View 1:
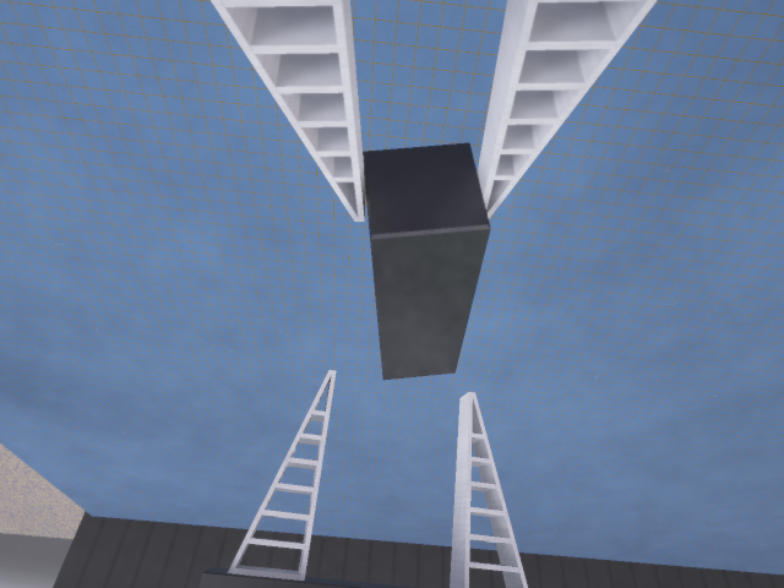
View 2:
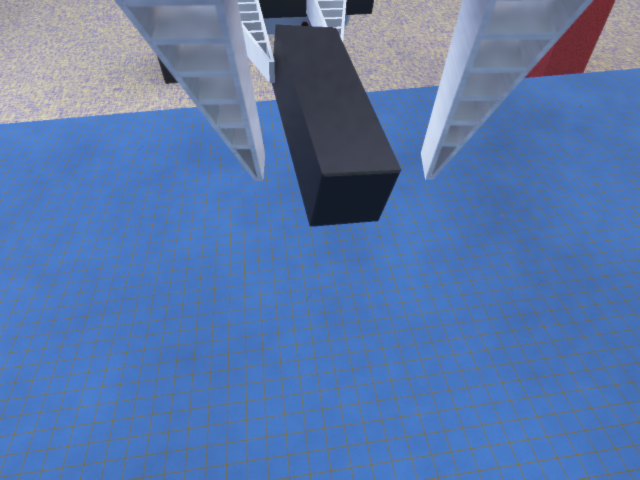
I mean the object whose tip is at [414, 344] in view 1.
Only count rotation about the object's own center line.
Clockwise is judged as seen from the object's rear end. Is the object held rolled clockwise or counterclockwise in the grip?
counterclockwise
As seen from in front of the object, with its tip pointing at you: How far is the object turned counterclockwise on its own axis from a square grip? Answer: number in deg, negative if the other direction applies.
-5
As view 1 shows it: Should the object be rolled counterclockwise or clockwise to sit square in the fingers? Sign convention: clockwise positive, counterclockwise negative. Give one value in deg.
5
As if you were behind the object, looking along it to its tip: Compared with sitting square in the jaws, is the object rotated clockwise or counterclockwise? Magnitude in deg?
5° counterclockwise
